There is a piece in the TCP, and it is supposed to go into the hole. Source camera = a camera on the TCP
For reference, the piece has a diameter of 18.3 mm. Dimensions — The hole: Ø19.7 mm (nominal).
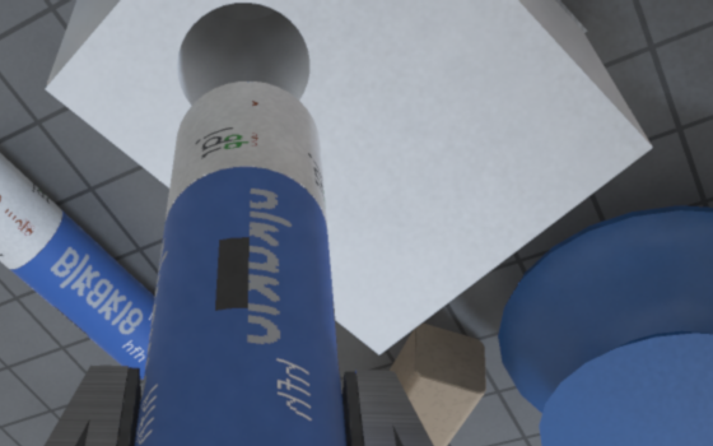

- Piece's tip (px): [247, 148]
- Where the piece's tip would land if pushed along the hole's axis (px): [249, 57]
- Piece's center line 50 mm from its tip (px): [241, 411]
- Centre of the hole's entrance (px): [243, 68]
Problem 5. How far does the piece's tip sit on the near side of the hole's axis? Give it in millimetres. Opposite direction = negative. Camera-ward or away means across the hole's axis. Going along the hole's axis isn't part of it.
1.7
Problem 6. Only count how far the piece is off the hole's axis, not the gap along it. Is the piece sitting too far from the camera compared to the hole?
No
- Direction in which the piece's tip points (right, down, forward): [0.03, -0.65, 0.76]
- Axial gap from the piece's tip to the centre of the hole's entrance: 27.9 mm
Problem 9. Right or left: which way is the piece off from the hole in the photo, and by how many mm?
Right, 0.8 mm
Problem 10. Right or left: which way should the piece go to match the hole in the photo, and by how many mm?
Left, 0.8 mm
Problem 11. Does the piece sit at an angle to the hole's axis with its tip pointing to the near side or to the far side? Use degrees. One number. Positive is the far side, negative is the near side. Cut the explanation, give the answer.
0
